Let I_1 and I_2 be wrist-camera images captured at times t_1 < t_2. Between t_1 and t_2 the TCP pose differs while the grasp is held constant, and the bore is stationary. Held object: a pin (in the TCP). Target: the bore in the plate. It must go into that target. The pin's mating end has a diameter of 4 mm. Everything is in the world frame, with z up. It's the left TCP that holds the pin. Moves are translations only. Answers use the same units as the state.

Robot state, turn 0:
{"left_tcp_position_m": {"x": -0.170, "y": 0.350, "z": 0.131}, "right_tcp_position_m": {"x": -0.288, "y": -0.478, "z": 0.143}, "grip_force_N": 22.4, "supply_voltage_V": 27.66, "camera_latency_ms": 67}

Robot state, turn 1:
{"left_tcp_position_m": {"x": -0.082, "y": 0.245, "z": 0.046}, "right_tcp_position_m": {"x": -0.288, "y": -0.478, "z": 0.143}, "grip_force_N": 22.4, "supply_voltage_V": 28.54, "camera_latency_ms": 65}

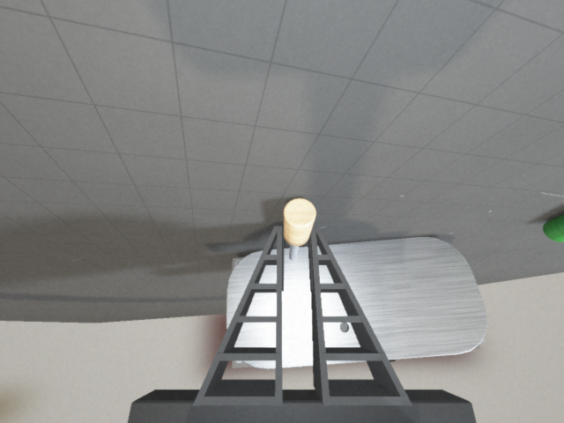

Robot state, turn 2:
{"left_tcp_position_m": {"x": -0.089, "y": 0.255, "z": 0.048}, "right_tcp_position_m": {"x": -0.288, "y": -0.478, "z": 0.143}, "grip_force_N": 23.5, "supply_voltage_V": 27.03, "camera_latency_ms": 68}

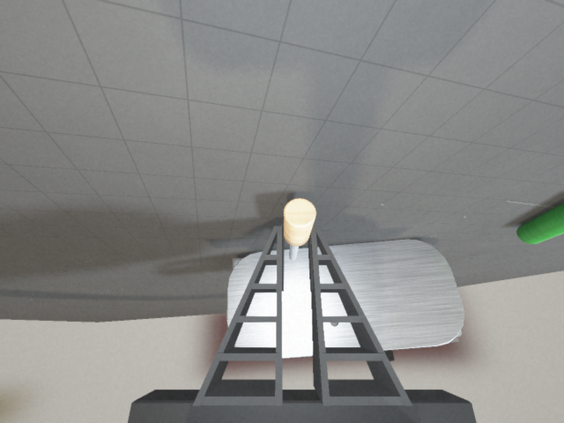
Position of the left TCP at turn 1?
{"x": -0.082, "y": 0.245, "z": 0.046}

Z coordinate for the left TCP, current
0.048
